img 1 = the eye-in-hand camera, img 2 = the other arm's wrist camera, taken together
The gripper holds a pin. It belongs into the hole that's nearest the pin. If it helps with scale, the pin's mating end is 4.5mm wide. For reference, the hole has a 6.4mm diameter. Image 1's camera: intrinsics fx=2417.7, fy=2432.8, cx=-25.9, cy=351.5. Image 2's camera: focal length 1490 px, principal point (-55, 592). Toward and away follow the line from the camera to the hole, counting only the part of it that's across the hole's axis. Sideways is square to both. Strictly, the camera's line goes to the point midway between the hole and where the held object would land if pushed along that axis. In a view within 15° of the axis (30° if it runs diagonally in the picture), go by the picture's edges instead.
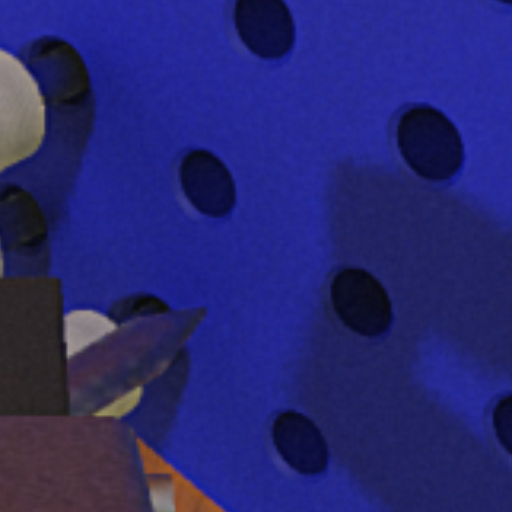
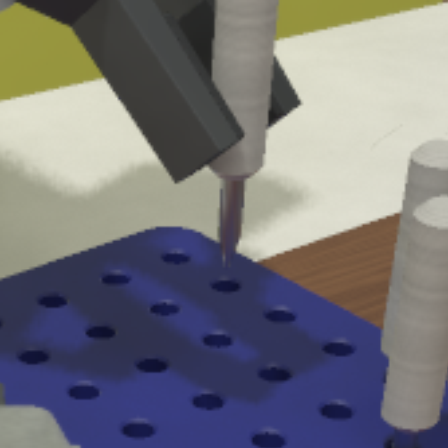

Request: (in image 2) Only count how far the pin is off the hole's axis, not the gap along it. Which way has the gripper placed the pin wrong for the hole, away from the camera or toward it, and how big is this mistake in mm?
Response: Away from the camera, 2.2 mm.

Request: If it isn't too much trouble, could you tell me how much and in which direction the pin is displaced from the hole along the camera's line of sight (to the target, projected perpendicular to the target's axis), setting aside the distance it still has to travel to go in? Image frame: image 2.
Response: 2.2 mm away from the camera

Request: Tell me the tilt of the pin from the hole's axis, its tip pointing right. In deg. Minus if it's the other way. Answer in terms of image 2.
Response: 0

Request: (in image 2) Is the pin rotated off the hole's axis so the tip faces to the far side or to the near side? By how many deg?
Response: 0 degrees
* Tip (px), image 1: (203, 310)
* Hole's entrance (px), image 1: (425, 146)
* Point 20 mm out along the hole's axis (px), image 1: (274, 239)
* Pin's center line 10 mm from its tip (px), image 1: (116, 364)
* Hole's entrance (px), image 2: (208, 399)
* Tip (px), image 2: (226, 268)
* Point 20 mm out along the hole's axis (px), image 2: (215, 310)
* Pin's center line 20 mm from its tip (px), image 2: (234, 168)
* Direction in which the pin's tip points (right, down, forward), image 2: [0.05, 0.78, 0.62]
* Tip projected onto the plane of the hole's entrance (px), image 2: (216, 394)
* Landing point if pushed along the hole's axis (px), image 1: (420, 175)
